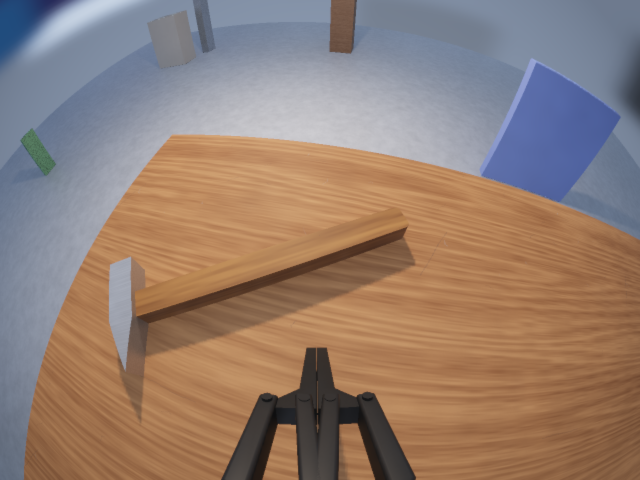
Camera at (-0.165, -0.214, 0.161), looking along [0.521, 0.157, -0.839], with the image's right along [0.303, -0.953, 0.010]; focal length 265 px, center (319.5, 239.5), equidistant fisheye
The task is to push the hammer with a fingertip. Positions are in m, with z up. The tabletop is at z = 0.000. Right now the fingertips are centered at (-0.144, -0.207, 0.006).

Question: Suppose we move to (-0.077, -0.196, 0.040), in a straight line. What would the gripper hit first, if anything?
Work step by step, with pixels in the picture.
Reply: Path of the gripper's tip: (316, 354) to (334, 223)
Height above the table: 0.006 m to 0.040 m
Nothing is in the way.
Answer: Nothing
